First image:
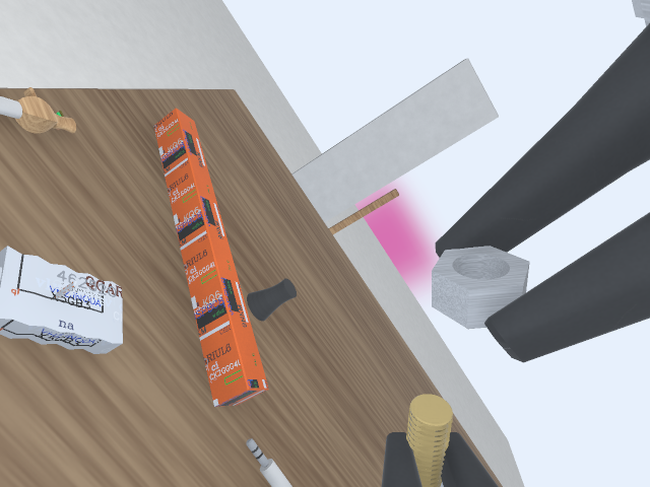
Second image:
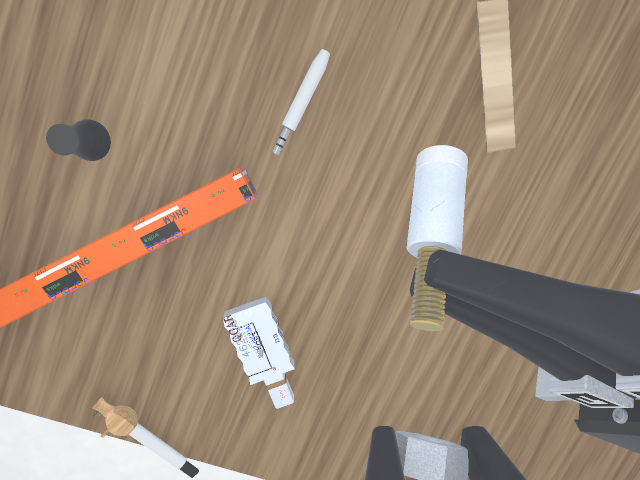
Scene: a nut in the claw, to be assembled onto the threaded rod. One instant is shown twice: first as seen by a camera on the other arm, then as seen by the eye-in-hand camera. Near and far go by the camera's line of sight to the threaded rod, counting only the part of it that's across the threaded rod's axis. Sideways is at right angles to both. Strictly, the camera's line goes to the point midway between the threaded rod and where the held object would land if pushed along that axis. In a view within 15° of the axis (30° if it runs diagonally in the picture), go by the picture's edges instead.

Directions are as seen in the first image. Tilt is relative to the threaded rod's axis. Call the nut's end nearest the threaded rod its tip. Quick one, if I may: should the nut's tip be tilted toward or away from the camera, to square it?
Toward
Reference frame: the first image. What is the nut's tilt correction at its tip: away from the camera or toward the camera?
The tip needs 2.3° toward the camera.
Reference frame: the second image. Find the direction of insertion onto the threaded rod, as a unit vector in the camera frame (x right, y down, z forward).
[0.19, -0.90, 0.39]
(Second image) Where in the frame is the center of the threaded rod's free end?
(426, 327)
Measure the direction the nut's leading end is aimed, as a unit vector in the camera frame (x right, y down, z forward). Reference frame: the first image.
[0.10, 0.90, 0.42]
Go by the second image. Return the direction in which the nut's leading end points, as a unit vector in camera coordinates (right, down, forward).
[0.20, -0.93, 0.30]
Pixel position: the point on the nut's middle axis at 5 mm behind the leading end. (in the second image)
(429, 461)
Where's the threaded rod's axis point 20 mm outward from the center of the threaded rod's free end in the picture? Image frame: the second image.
(419, 398)
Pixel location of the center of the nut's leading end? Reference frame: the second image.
(431, 439)
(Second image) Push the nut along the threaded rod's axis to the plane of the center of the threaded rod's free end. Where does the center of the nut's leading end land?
(440, 324)
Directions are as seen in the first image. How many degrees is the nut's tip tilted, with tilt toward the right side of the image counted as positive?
5.3°
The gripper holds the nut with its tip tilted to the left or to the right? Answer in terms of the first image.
The tip is tilted to the right.
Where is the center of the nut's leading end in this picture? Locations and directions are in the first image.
(478, 303)
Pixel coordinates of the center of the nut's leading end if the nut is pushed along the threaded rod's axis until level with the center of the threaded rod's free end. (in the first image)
(458, 414)
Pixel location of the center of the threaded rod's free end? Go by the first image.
(431, 408)
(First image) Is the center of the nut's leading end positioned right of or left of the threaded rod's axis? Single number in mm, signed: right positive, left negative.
6.0
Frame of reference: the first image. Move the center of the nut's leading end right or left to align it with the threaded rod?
left
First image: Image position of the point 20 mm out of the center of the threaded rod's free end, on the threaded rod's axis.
(441, 337)
